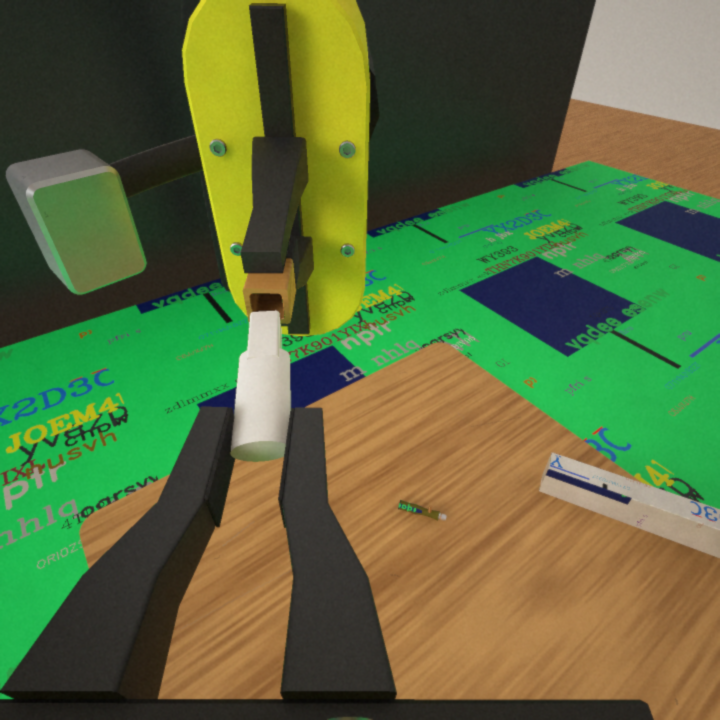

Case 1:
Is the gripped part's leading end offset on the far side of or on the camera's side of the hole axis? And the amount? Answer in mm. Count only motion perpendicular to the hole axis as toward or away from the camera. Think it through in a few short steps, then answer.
Tip at [266, 321], hole at [267, 306]
Gap along the axis ≈ 3.5 mm
Pushed straight in, it lands at [268, 312]
Its miss has a component of 5.6 px away from the camera
Scale that way ≈ 3.27 px/mm
Offset = 5.6 / 3.27 = 1.7 mm
=> Far side, 1.7 mm

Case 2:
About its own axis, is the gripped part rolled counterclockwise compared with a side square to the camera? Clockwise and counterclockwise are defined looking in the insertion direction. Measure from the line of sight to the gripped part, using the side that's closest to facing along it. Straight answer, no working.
Yes

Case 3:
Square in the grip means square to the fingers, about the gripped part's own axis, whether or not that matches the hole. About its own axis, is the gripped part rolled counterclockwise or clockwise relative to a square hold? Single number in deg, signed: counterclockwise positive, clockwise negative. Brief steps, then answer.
Across its tip, its midline runs from [252, 322] to [280, 321]
Square in the fingers, that would run from [252, 322] to [280, 321]
So it's rolled about 0°
=> 0

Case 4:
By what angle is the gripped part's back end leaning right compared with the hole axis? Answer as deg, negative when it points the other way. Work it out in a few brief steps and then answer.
Tip at [266, 321]
30 mm back along its center line: [262, 422]
If it were straight, that would be at [243, 422]
The difference has a component of 18.2 px right
At about 5.4 px/mm, that's 18.2 / 5.4 = 3.4 mm
Its back end leans asin(3.4 / 30) = 7° that way, so its tip points left
=> 7

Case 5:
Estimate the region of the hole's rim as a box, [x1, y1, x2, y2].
[249, 293, 284, 319]

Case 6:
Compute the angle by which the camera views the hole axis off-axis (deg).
38°

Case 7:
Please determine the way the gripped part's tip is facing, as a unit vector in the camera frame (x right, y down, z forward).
[-0.12, -0.69, 0.71]
